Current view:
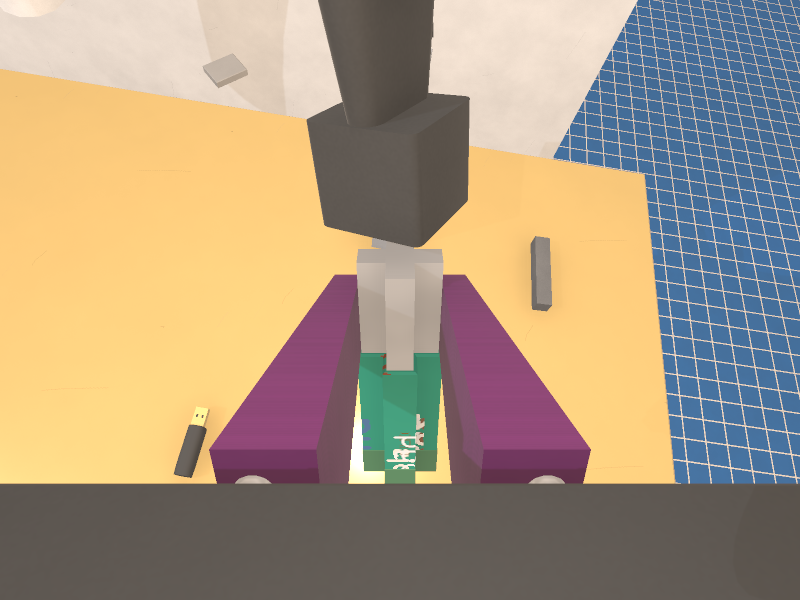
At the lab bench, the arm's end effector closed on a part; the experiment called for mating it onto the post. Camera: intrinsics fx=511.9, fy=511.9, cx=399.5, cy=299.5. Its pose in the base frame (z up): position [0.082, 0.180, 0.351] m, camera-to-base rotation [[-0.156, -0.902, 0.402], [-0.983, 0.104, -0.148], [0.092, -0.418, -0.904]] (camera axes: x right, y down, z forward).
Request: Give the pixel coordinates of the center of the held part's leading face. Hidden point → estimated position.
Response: (397, 212)
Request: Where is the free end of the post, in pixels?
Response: (400, 255)
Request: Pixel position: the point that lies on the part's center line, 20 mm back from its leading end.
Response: (391, 127)
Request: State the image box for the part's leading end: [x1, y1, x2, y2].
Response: [320, 182, 470, 249]
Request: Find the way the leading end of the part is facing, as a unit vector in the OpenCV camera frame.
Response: [0.06, 0.80, 0.59]
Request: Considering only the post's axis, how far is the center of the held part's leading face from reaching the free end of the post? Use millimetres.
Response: 10.0 mm
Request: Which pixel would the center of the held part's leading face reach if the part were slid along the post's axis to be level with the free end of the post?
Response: (397, 249)
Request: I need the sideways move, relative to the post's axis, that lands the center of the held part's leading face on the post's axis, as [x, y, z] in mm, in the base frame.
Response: [-2.7, 0.0, 1.6]
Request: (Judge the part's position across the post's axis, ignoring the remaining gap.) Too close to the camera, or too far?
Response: Too far.
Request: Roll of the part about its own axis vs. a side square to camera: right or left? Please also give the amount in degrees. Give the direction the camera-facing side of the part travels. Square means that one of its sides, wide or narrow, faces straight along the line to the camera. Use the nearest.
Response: left, 32.0 deg
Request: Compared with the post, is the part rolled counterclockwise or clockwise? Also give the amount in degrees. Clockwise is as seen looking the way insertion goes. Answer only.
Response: clockwise, 29.9 deg
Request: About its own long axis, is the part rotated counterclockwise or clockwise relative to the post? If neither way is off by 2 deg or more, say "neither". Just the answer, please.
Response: clockwise
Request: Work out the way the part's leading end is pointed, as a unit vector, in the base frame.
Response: [-0.50, -0.07, -0.87]
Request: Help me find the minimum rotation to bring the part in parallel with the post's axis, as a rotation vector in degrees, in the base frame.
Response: [3, 1, -2]
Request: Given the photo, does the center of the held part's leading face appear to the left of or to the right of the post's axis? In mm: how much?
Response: left, 0.6 mm
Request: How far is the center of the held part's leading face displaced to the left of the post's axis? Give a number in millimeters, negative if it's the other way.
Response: 0.6
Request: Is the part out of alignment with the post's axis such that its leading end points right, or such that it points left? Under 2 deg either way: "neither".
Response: right
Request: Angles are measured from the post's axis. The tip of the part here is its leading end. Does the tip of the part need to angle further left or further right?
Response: Further left
